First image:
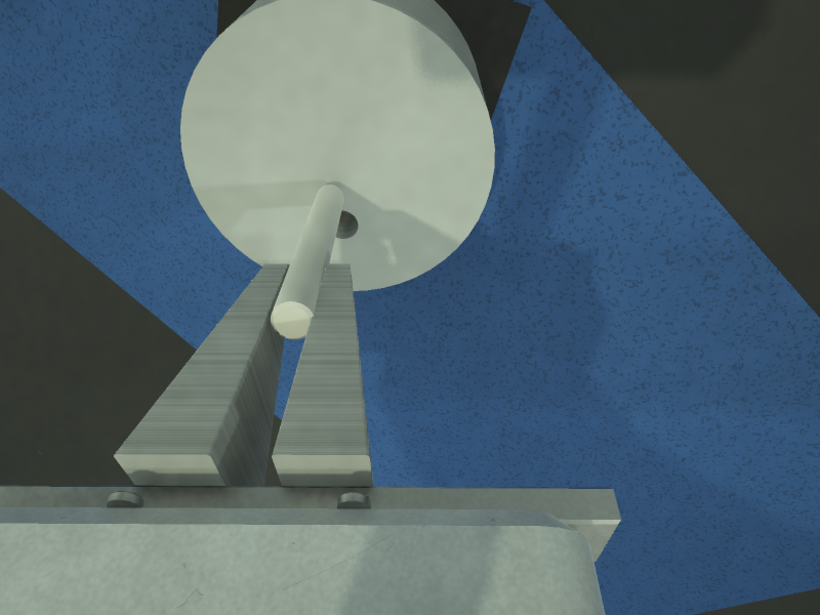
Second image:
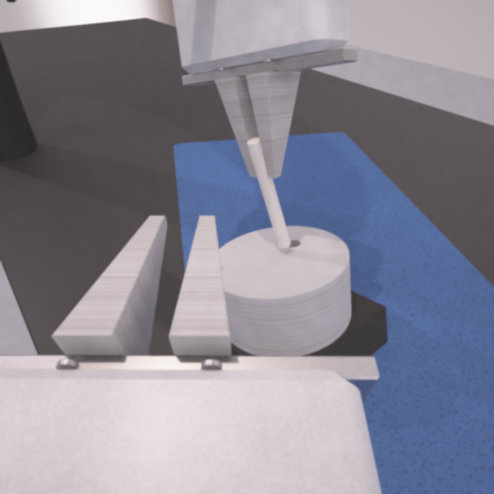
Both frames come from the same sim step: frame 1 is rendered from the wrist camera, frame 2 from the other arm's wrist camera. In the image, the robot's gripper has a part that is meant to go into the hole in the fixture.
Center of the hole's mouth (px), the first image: (341, 224)
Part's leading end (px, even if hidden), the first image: (330, 197)
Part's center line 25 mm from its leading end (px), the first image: (322, 224)
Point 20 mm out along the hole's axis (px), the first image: (335, 256)
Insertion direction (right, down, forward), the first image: [0.01, -0.63, 0.78]
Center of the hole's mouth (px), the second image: (293, 243)
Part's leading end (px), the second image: (284, 245)
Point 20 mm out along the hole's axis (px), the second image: (290, 219)
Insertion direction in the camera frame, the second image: [0.16, 0.88, 0.45]
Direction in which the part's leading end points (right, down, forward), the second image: [0.29, 0.80, 0.53]
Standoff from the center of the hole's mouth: 6.0 mm
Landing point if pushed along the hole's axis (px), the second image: (285, 252)
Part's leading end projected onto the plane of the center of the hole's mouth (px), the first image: (332, 188)

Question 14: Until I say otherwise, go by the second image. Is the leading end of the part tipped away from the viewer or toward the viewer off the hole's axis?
Away

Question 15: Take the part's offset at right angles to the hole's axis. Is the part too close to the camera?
Yes.

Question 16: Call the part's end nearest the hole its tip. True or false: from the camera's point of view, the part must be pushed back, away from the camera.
True

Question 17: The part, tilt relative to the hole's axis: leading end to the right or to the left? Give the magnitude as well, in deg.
7° right

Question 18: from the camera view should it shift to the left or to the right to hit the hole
to the right

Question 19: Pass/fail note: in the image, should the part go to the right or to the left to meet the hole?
To the right

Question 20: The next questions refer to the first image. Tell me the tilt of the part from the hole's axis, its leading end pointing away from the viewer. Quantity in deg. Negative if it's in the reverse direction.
10

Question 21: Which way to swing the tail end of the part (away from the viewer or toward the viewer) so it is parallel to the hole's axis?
Away
